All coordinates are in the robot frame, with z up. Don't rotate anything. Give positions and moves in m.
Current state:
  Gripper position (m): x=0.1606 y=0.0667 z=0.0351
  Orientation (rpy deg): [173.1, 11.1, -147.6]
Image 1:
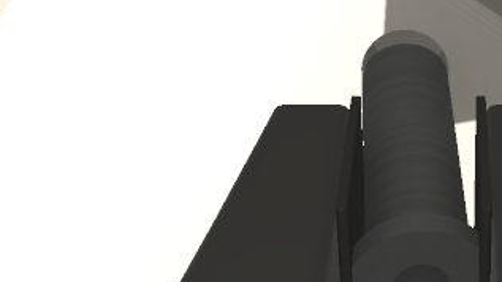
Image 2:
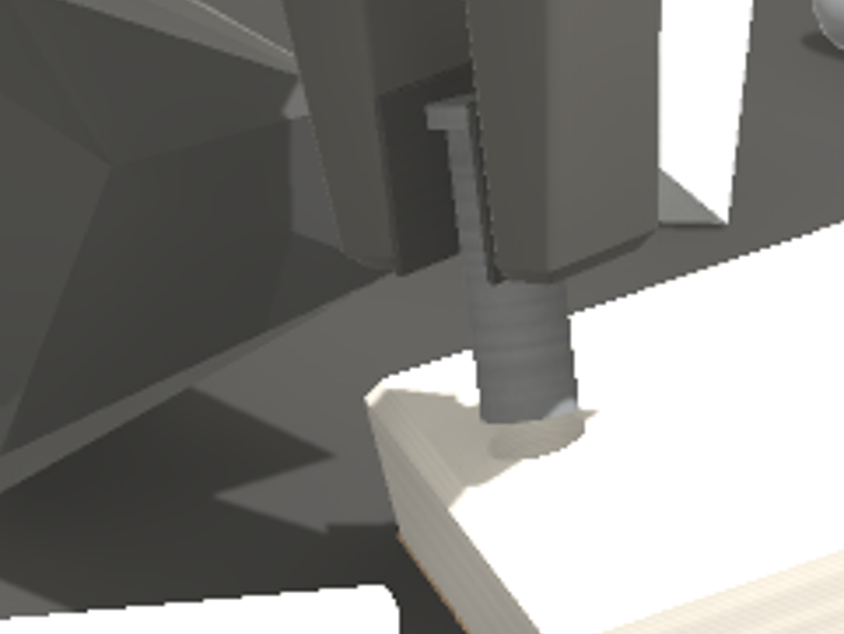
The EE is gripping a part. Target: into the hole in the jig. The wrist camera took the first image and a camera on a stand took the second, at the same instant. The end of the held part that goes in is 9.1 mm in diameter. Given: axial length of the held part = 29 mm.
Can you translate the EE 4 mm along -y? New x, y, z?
x=0.1606 y=0.0627 z=0.0351

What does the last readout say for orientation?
[173.1, 11.1, -147.6]
